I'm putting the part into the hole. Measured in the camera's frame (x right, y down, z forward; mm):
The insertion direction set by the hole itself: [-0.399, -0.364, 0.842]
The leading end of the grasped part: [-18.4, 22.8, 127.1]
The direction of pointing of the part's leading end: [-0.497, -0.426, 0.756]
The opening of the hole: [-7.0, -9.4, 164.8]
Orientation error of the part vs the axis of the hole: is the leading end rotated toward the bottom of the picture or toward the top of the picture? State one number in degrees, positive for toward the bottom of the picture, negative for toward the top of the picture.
-5
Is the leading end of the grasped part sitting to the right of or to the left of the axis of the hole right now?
Left
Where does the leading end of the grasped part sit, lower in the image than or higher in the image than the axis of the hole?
Lower
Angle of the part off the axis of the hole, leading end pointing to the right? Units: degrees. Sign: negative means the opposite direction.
-6
